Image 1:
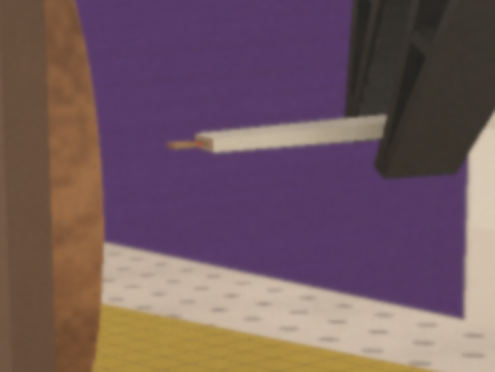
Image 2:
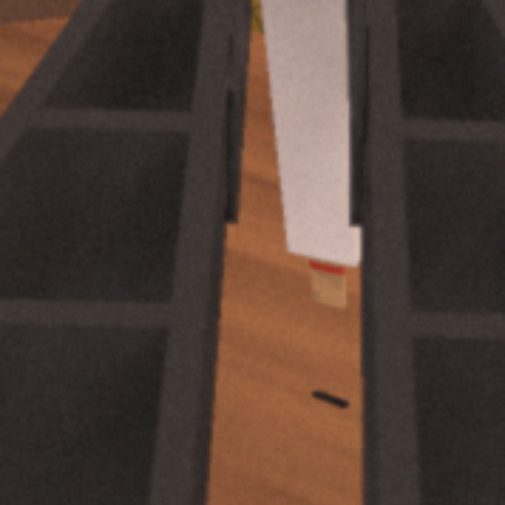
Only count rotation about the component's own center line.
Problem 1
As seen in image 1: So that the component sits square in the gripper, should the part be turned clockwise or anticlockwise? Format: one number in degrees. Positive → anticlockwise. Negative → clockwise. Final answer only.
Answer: -23
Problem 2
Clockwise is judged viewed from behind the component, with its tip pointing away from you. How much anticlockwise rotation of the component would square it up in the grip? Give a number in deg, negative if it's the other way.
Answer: +23
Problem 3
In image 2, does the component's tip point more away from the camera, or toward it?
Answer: Away
